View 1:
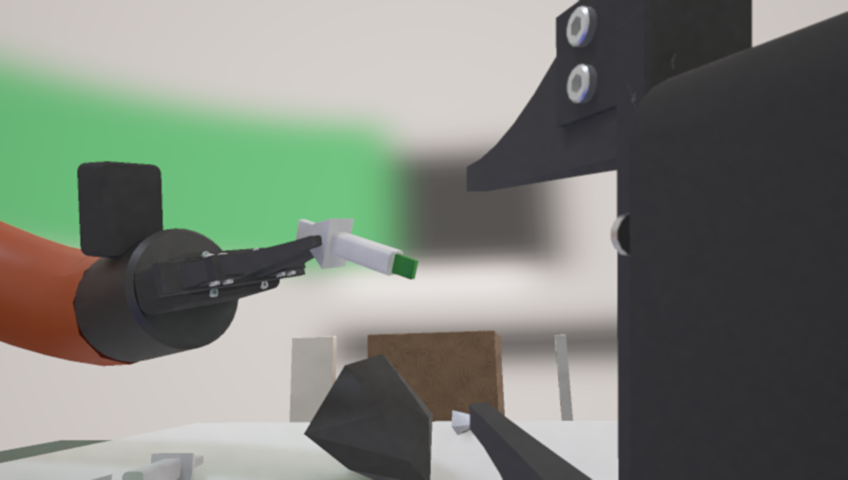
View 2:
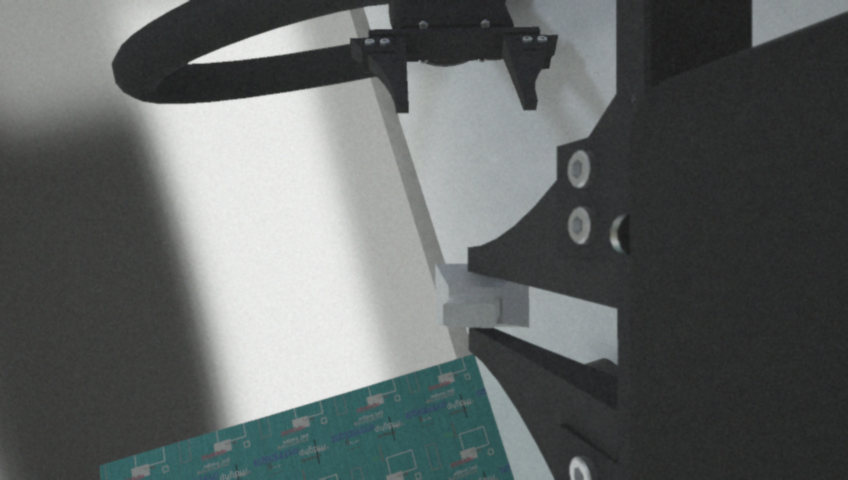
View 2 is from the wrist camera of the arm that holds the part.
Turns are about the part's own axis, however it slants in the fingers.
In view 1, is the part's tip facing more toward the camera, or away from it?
toward
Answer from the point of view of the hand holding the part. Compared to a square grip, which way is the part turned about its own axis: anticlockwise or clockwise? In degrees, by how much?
0°
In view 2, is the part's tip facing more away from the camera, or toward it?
away
